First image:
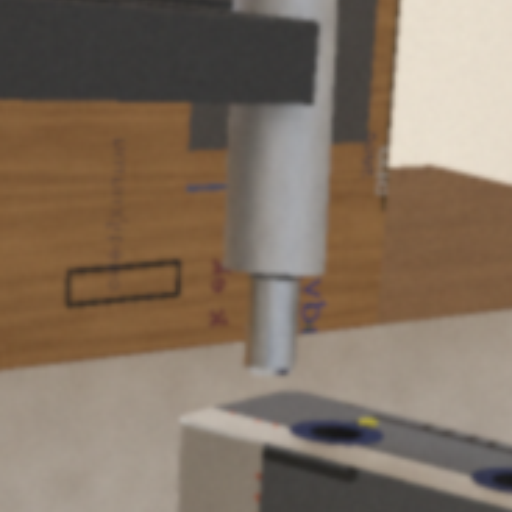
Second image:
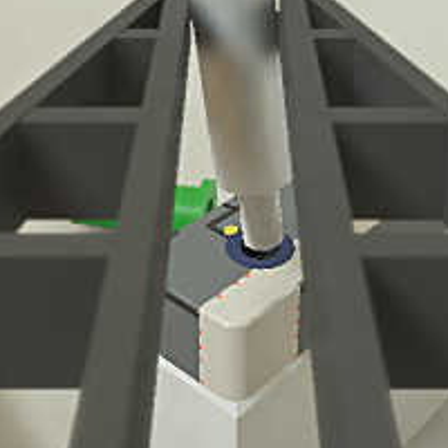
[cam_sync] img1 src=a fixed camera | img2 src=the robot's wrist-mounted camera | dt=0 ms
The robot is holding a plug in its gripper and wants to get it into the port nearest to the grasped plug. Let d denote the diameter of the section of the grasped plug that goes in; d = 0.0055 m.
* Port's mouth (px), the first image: [336, 433]
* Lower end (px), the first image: [269, 373]
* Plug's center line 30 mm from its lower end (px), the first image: [281, 87]
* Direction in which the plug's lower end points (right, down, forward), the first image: [-0.06, 0.98, 0.21]
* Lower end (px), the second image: [264, 242]
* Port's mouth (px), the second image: [260, 247]
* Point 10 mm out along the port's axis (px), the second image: [261, 187]
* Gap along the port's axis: 6 mm
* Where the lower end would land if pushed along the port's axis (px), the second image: [263, 280]
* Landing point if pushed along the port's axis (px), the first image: [265, 430]
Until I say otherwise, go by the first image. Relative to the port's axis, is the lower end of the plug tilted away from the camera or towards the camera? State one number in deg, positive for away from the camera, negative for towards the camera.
-7
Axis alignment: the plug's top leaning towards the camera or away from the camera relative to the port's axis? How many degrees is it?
Away, 7 deg
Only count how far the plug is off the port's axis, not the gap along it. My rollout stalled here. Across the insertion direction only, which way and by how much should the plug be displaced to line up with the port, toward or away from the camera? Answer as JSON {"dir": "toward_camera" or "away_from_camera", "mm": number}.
{"dir": "away_from_camera", "mm": 1}
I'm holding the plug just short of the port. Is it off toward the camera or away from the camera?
It's off toward the camera.
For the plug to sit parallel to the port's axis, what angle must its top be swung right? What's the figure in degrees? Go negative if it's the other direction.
+1
